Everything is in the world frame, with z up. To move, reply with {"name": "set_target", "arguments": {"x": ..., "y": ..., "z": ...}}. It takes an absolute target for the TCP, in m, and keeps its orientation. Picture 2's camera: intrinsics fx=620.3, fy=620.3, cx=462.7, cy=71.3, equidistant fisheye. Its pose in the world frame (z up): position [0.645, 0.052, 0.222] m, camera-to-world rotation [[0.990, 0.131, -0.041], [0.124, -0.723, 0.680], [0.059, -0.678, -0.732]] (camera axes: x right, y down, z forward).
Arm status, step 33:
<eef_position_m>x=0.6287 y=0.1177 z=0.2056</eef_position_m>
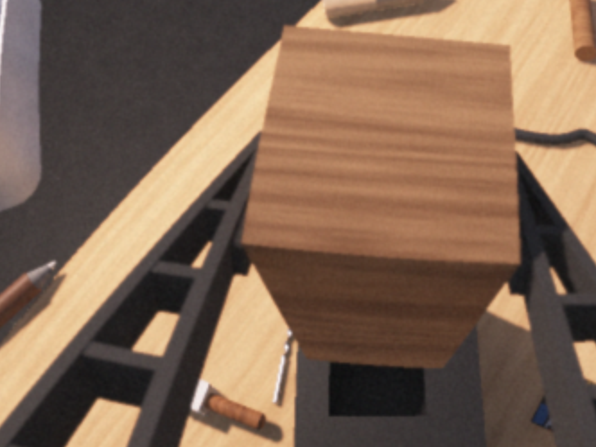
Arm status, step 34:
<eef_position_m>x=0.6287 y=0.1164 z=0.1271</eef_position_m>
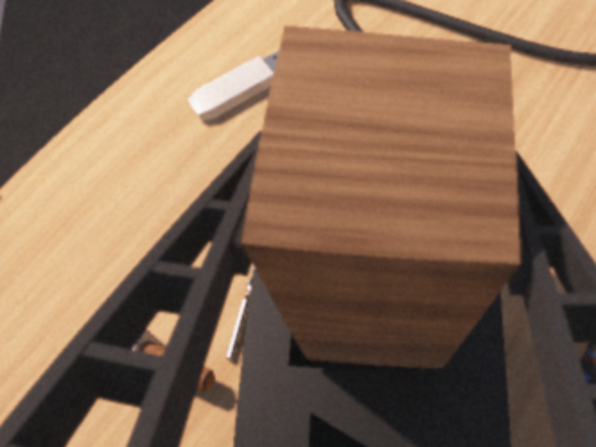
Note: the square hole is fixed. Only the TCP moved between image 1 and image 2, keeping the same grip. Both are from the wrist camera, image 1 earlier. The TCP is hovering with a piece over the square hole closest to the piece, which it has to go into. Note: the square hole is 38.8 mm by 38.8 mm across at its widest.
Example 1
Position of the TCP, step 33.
x=0.6287 y=0.1177 z=0.2056

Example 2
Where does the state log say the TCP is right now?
x=0.6287 y=0.1164 z=0.1271

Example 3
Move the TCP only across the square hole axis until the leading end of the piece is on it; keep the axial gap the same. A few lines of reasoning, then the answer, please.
Now at x=0.6287 y=0.1164 z=0.1271
Move by x=-0.0059 y=-0.0010 z=0.0000
x: 0.6287 - 0.0059 = 0.6228
y: 0.1164 - 0.0010 = 0.1154
z: 0.1271 + 0.0000 = 0.1271
Answer: {"name": "set_target", "arguments": {"x": 0.6228, "y": 0.1154, "z": 0.1271}}
